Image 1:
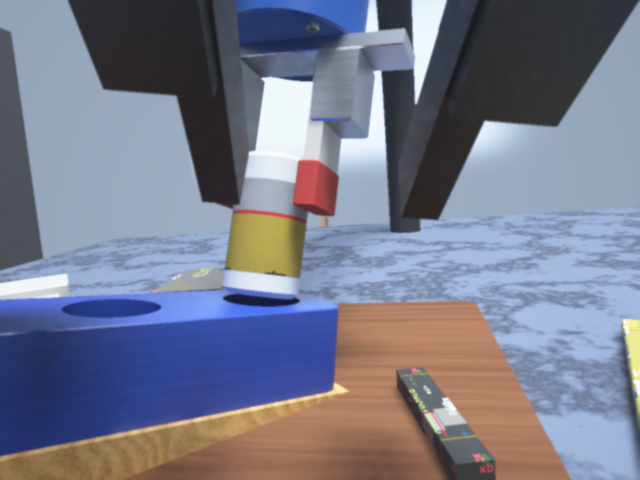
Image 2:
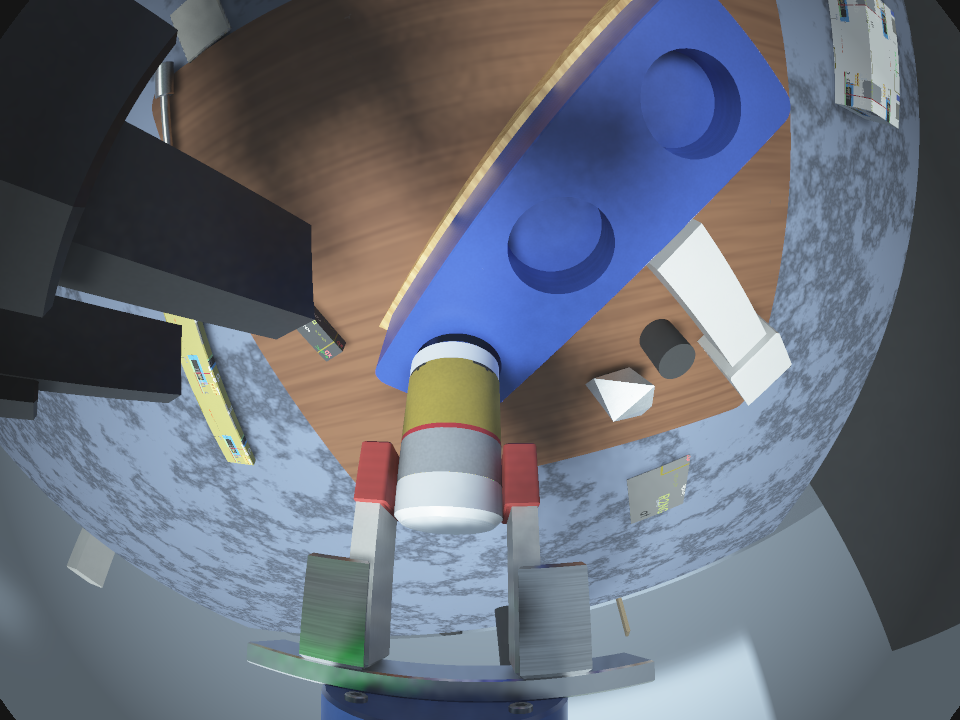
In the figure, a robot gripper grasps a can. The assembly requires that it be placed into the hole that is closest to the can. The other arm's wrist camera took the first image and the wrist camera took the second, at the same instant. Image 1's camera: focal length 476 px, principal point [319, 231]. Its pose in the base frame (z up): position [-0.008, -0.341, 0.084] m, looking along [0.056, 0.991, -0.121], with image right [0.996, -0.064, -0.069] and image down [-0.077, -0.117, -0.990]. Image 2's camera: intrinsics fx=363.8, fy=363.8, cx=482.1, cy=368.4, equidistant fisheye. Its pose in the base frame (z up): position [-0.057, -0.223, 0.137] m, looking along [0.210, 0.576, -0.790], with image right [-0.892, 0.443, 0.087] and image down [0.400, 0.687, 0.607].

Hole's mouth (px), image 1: [261, 299]
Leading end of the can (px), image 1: [259, 294]
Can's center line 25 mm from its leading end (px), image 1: [268, 231]
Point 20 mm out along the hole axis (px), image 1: [264, 248]
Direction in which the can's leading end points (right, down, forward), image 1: [-0.12, 0.99, -0.11]
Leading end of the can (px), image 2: [455, 365]
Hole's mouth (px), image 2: [457, 367]
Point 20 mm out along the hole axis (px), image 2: [455, 411]
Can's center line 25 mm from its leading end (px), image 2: [451, 431]
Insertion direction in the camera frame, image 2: [0.00, -0.71, 0.71]
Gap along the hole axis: 2.1 mm
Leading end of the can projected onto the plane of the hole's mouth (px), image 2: [455, 361]
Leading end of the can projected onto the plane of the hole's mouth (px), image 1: [259, 300]

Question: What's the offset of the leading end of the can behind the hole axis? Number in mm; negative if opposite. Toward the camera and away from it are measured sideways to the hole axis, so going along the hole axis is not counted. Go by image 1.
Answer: -2.9

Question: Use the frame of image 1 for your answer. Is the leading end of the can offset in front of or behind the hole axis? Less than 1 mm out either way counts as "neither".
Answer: In front

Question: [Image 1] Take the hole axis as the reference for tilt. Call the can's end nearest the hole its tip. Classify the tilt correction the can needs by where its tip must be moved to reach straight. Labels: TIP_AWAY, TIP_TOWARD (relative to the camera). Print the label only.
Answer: TIP_AWAY

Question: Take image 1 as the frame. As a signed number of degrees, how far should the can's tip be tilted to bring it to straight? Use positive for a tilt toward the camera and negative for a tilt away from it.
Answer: -8°

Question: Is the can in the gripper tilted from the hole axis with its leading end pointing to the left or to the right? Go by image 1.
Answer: Left

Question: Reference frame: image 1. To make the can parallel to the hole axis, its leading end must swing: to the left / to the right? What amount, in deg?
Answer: 4 deg right

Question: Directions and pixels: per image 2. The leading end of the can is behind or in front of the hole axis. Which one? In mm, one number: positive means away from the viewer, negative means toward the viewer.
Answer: -2.9
